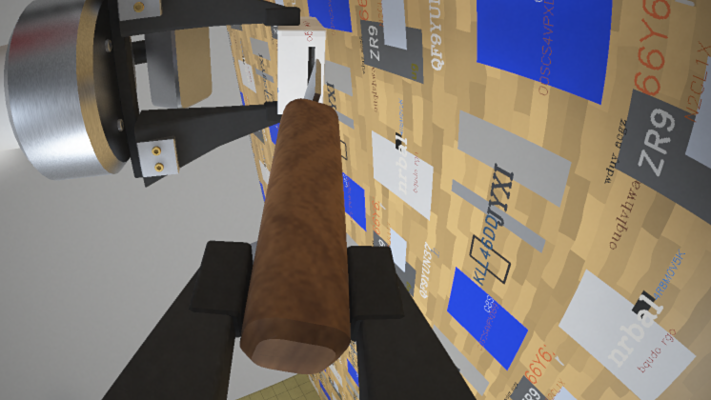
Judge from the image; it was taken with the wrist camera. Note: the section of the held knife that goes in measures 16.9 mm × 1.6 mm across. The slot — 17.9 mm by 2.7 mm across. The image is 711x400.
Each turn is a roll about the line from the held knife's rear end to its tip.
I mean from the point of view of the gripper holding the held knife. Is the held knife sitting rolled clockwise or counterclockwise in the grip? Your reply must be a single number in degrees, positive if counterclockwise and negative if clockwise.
-14
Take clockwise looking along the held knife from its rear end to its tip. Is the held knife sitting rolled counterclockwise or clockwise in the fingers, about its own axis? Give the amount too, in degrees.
clockwise, 14 deg
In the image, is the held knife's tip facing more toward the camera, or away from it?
away
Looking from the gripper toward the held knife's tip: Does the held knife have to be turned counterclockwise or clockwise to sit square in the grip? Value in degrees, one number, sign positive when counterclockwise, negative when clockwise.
14
